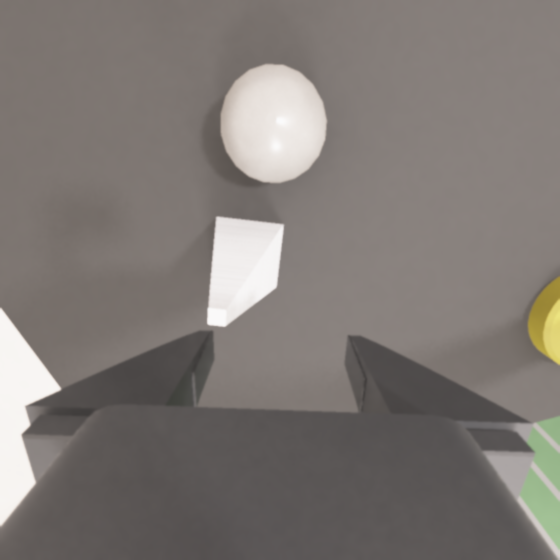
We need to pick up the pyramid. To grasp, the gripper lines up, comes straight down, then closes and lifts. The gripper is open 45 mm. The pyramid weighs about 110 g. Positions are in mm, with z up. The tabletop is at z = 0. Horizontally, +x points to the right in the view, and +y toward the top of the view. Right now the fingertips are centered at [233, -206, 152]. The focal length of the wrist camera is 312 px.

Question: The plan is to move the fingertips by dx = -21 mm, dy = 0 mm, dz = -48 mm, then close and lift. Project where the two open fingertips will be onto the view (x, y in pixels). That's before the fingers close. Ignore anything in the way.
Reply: [192, 292] and [284, 295]

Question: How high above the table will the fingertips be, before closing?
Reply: 104 mm

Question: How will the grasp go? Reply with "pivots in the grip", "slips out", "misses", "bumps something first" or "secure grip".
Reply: secure grip
